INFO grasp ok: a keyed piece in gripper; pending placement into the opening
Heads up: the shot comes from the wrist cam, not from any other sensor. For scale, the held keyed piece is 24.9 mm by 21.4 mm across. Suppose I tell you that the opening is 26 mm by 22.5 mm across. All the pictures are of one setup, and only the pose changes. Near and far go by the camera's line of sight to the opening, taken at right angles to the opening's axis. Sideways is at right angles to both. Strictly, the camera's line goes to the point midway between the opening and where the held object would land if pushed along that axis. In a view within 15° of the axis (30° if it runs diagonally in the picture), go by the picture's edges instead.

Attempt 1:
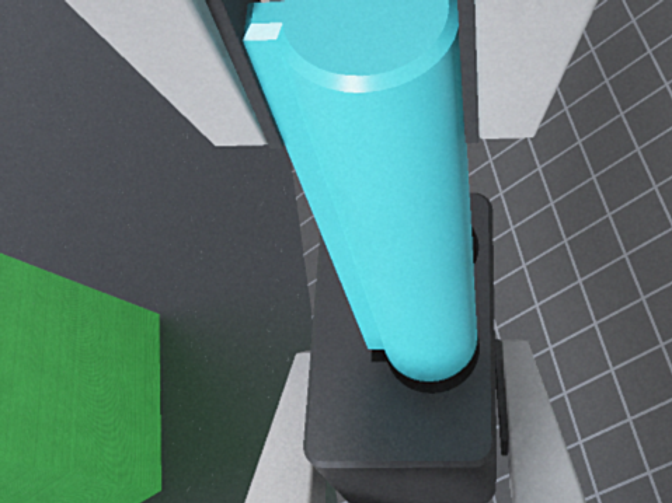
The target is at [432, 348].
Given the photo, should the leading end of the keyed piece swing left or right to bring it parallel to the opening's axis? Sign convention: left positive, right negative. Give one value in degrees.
0

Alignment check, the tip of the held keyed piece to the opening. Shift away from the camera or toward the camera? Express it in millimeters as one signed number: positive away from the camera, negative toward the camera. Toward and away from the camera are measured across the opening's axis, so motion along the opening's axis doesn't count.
0.0

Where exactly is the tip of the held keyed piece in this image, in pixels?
[430, 339]

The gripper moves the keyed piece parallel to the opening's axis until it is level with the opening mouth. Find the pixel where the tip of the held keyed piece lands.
[432, 348]

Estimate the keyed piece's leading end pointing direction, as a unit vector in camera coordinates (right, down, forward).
[0.05, 0.38, 0.92]

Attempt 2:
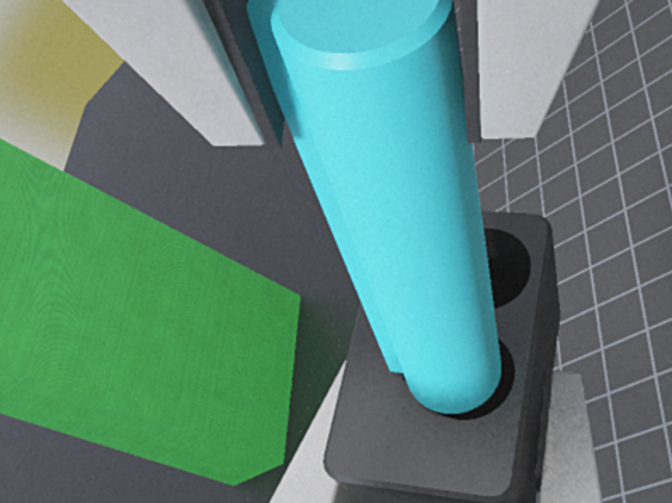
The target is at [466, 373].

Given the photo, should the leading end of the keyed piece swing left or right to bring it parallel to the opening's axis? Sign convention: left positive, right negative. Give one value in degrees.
-5

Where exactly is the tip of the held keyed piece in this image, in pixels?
[454, 371]

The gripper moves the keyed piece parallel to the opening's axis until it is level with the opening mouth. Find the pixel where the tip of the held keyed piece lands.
[456, 376]

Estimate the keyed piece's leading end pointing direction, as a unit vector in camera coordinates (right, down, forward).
[0.12, 0.47, 0.87]

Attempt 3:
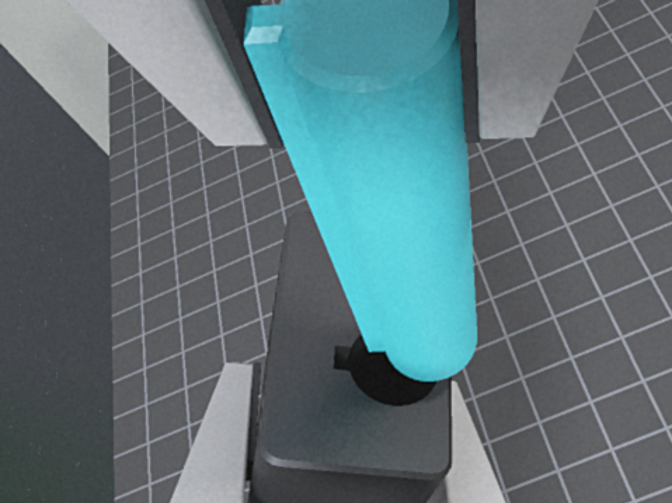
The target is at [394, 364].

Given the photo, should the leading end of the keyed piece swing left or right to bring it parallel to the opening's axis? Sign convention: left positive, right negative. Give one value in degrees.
14

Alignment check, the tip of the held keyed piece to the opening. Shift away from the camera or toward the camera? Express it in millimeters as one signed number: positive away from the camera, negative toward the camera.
-2.1

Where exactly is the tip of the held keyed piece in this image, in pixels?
[430, 339]

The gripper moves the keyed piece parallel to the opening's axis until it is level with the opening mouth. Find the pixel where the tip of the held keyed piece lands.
[416, 367]

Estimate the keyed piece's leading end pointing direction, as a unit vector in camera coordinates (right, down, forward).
[0.05, 0.38, 0.92]

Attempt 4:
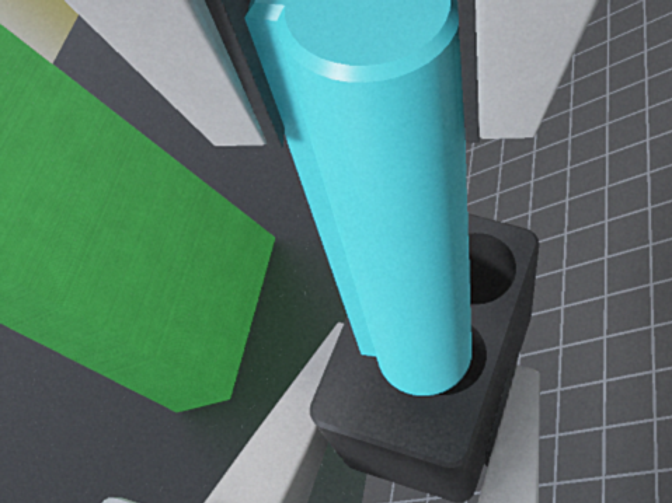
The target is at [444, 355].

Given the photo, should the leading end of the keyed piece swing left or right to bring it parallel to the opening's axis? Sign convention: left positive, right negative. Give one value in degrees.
-1

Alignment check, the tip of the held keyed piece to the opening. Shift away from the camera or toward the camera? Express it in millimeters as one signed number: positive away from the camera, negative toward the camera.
9.4

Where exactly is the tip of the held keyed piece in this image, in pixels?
[424, 353]

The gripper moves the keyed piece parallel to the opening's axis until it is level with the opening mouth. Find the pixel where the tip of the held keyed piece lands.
[433, 391]

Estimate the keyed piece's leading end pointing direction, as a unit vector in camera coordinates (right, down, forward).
[0.04, 0.42, 0.91]

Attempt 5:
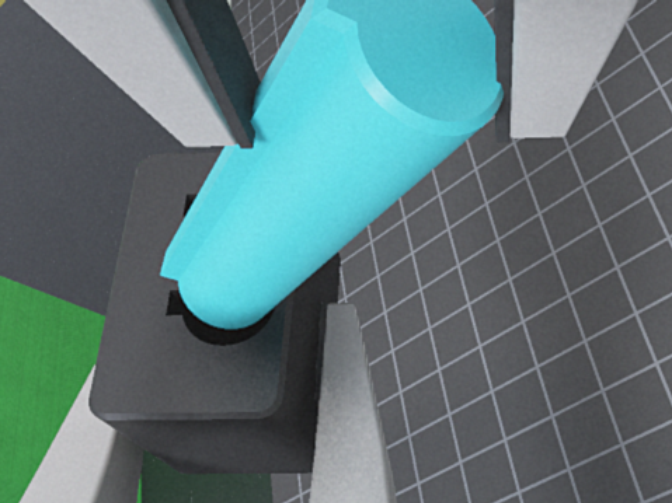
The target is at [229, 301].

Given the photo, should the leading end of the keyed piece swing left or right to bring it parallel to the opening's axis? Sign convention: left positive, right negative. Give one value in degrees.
-20

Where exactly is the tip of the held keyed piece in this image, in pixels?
[227, 283]

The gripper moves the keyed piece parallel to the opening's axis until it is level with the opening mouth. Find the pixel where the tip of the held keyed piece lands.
[238, 301]

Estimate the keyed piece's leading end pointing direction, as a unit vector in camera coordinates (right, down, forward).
[-0.48, 0.22, 0.85]

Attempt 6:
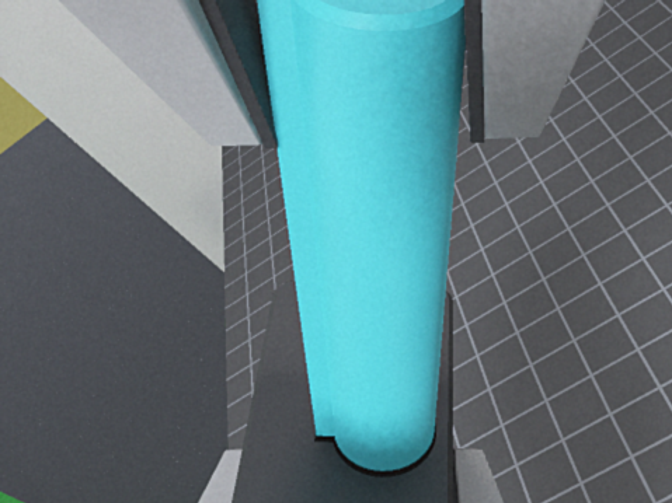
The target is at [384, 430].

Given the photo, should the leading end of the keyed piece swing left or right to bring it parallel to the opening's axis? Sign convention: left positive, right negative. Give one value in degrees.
0

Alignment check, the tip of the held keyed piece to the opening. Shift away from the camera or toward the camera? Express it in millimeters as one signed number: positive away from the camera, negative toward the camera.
-0.3

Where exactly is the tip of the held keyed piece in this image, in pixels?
[384, 429]

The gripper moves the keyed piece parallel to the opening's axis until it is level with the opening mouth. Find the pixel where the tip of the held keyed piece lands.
[384, 429]

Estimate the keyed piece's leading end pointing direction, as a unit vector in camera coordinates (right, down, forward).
[-0.06, 0.63, 0.78]

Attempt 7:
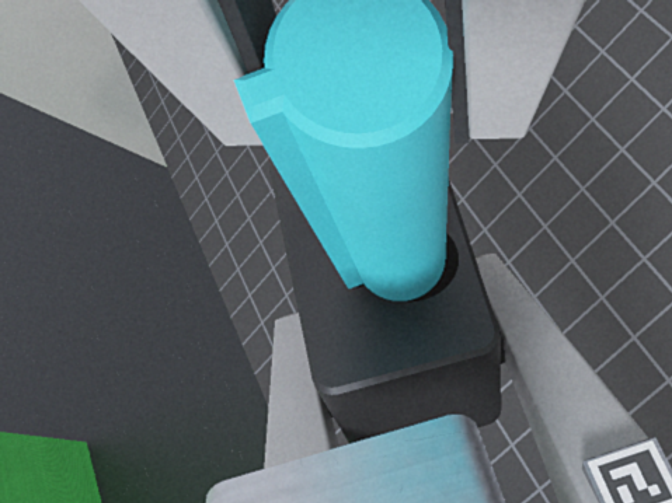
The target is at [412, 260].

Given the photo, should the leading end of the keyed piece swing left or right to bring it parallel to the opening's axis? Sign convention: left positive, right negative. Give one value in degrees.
-1

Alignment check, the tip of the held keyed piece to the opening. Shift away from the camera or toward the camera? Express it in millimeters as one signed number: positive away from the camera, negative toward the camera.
0.3

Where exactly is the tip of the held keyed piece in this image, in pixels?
[400, 257]

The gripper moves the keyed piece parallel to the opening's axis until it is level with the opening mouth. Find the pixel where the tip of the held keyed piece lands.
[402, 264]

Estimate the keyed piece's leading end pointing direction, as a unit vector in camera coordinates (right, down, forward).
[-0.01, 0.13, 0.99]

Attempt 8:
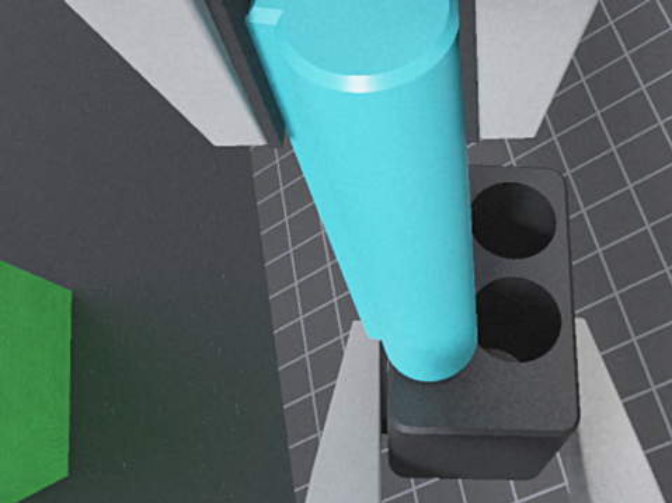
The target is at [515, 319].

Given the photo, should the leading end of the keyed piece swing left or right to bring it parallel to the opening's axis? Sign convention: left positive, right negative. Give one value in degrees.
7

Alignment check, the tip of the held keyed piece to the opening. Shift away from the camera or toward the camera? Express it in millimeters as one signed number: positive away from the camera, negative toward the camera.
11.4

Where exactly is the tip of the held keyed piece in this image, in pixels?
[430, 339]

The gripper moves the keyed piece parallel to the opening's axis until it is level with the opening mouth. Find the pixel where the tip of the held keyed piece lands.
[430, 343]

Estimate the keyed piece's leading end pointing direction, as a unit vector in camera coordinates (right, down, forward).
[0.05, 0.38, 0.92]
